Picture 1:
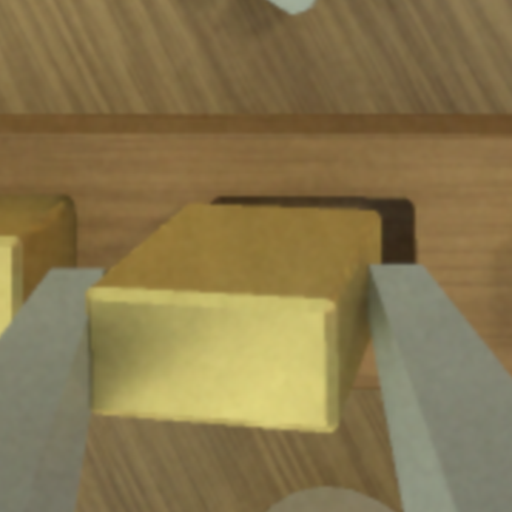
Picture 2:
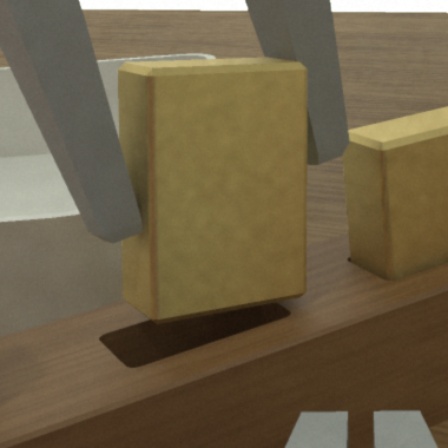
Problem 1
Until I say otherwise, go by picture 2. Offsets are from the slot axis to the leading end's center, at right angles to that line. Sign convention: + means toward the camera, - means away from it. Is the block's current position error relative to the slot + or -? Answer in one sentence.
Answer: The error is -.
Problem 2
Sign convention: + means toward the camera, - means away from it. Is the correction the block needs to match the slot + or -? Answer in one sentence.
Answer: The correction is +.
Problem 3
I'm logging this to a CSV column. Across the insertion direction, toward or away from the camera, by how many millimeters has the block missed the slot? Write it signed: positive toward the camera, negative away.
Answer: -1.2
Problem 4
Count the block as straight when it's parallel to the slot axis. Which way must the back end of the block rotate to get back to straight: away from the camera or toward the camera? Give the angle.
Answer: Toward the camera, 5°
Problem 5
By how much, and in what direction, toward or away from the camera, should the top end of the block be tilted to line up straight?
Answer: 5° toward the camera
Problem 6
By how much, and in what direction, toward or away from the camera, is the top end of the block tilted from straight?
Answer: 5° away from the camera
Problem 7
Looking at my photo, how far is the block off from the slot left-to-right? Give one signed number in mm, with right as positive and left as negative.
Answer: +3.3 mm
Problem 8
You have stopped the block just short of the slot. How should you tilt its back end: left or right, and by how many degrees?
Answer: Left, 6°
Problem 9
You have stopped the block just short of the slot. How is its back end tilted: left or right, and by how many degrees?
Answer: Right, 6°
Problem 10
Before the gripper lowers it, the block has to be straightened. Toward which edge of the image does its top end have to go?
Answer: Left
